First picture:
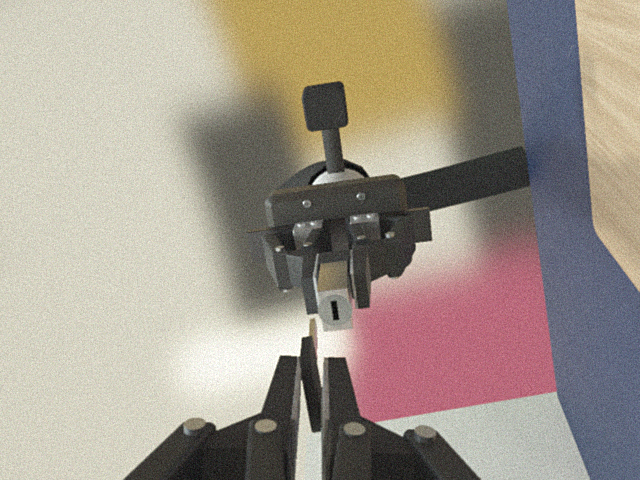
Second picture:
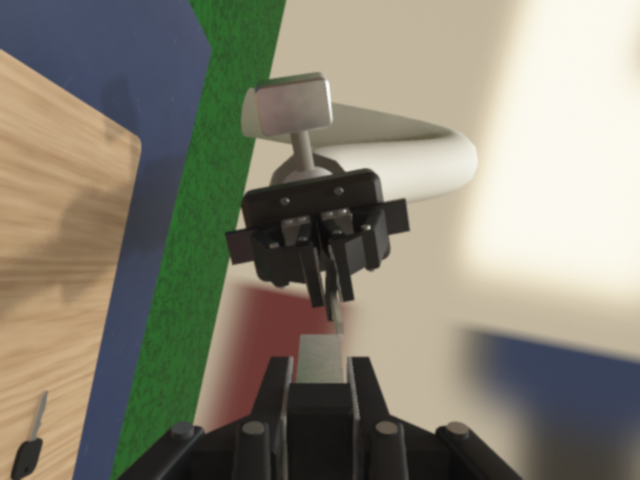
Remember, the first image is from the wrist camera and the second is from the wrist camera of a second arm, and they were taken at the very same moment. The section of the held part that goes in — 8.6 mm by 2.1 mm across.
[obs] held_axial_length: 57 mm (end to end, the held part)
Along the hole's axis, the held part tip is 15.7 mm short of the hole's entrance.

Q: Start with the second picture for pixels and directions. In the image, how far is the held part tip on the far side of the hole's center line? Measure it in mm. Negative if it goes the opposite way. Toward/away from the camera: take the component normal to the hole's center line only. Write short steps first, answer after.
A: The second picture: tip at (340, 337), hole at (319, 361)
The first picture: tip at (314, 325), hole at (335, 310)
Let g be the gap along the axis, d the offset away from the second picture's camera, and s the offset to the right in the second picture
s ≈ 7.6 mm
In the second picture it looks 8.5 mm out along the axis: 0.44 g - 0.9 d + 0.05 s = 8.5
In the first picture it looks 6.4 mm out along the axis: 0.42 g + 0.9 d + 0.13 s = 6.4
Solving: g = 15.7 mm, d = -1.3 mm
Answer: -1.3

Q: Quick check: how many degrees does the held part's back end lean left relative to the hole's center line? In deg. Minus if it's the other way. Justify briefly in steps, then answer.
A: Tip at (340, 337)
50 mm back along its center line: (329, 285)
If it were straight, that would be at (336, 293)
The difference has a component of 6.4 px left
At about 2.19 px/mm, that's 6.4 / 2.19 = 2.9 mm
Its back end leans asin(2.9 / 50) = 3° that way, so its tip points right
Answer: 3

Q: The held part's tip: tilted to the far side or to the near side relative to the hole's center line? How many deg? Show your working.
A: Tip at (340, 337)
50 mm back along its center line: (329, 285)
If it were straight, that would be at (336, 293)
The difference has a component of 8.0 px to the near side
At about 2.09 px/mm, that's 8.0 / 2.09 = 3.8 mm
Its back end leans asin(3.8 / 50) = 4° that way, so its tip points to the far side
Answer: 4 deg to the far side

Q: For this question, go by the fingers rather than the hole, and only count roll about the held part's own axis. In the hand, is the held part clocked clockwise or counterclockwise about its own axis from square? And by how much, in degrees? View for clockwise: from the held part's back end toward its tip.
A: 11 deg counterclockwise
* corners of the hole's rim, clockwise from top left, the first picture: (330, 300), (336, 300), (339, 320), (333, 320)
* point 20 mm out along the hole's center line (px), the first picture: (333, 332)
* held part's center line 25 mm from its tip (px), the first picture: (313, 353)
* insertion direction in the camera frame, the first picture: [0.05, -0.29, 0.95]
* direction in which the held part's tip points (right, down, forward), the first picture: [0.00, -0.21, 0.98]
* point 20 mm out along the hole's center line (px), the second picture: (319, 336)
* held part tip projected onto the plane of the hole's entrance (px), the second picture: (342, 356)
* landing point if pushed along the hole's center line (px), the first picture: (316, 308)
